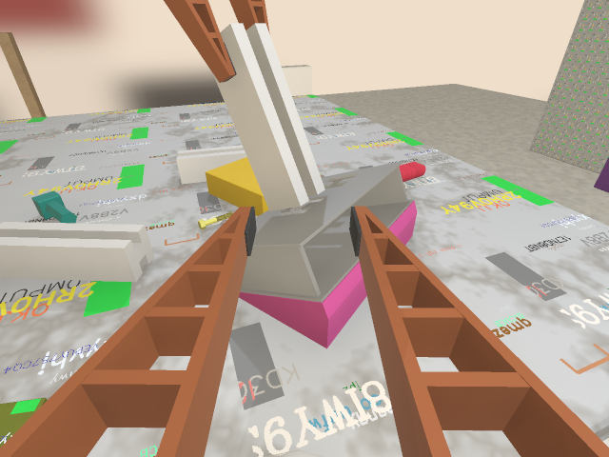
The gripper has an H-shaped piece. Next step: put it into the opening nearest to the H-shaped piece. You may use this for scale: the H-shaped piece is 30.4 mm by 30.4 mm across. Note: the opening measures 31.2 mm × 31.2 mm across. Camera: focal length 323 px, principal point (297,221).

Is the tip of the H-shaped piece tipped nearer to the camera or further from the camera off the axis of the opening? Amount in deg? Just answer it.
1.2° nearer
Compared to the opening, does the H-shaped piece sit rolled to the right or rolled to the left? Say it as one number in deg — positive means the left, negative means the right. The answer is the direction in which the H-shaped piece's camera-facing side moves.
0.0
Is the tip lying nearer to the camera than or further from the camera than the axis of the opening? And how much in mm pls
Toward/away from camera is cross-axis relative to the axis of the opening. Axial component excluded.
Can't tell exactly from this view: somewhere between 4.0 mm nearer and 9.0 mm further. I'd look again from closer, or from another side.
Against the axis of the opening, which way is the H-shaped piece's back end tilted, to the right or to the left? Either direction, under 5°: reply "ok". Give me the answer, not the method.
ok
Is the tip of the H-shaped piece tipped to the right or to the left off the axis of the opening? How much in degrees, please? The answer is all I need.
1.0° right
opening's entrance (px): (299,206)
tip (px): (297,200)
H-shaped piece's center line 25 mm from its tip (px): (284,167)
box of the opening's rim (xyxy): [274, 196, 325, 216]
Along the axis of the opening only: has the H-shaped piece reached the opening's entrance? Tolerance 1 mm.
no
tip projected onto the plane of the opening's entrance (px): (299,206)
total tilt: 1.5°
